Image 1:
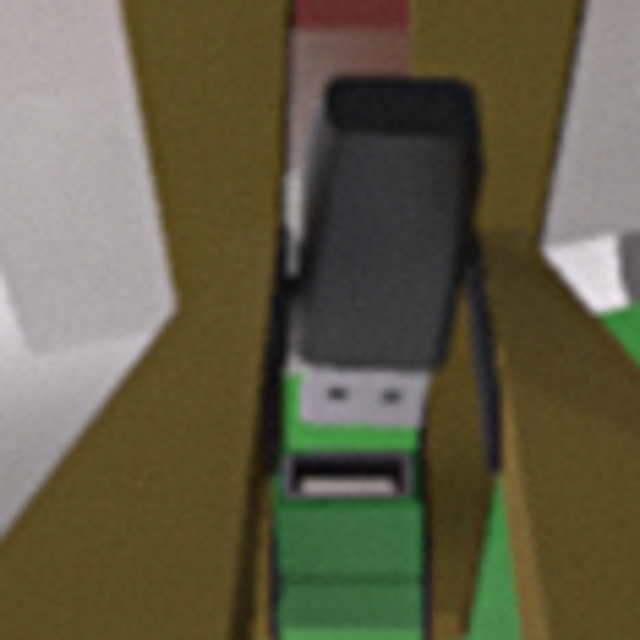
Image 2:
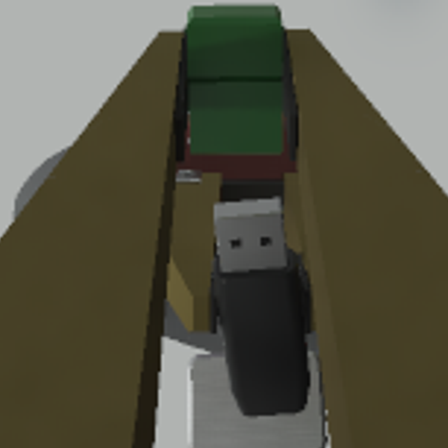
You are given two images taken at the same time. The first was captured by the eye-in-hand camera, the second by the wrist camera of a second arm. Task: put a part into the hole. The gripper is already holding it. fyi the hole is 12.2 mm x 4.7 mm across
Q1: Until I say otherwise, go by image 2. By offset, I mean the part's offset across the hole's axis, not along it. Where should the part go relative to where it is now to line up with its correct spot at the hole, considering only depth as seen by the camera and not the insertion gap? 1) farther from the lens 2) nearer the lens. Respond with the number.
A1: 2
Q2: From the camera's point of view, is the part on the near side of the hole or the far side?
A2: The far side.
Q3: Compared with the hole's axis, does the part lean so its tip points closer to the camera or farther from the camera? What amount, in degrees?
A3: 6.9 deg closer
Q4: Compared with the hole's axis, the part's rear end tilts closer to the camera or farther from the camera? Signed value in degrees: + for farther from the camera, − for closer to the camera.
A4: 6.9
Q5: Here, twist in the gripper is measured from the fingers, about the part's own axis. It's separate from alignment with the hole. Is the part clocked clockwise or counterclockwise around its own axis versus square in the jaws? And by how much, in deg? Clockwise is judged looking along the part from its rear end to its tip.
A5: 0.3 deg clockwise
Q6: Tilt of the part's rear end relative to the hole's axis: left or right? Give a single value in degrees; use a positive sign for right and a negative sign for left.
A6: 5.5
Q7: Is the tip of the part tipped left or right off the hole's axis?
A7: Left
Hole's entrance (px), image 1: [347, 474]
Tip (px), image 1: [360, 407]
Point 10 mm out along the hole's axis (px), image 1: [344, 414]
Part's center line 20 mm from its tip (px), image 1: [376, 289]
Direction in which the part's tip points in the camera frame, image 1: [-0.03, 0.67, 0.74]
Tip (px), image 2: [247, 207]
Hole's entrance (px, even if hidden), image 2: [236, 143]
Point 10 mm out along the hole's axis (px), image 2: [237, 196]
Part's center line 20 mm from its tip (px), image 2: [259, 296]
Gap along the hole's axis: 13 mm
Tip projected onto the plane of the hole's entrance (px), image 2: [246, 139]
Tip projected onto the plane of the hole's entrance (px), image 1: [363, 487]
